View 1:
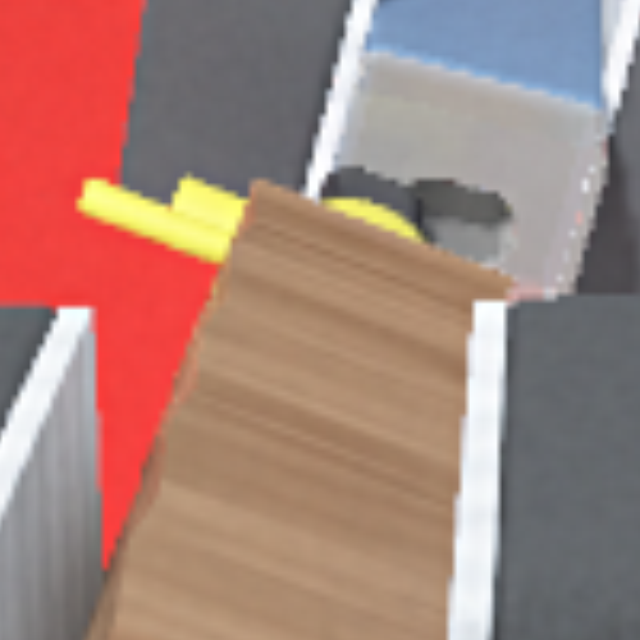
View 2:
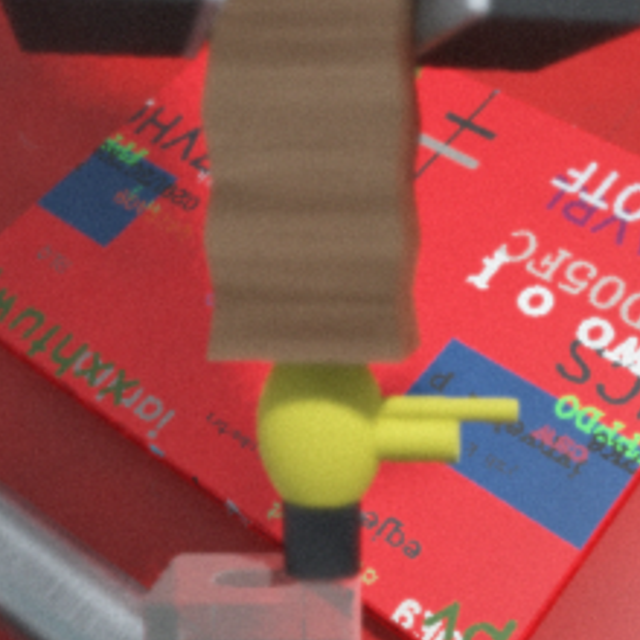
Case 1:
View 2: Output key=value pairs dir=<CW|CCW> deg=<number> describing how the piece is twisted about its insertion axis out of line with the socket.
dir=CW deg=7
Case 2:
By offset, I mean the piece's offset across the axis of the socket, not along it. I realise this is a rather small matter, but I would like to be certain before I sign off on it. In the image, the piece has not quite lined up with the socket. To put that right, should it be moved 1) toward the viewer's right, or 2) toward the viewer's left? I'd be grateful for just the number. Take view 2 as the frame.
2
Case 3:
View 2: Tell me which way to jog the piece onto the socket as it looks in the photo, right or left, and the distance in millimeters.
Left, 4.1 millimeters
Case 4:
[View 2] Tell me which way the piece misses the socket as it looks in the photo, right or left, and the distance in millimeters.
Right, 4.1 millimeters
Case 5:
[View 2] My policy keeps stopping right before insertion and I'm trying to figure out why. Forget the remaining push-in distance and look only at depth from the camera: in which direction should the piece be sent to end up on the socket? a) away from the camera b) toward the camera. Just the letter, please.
a
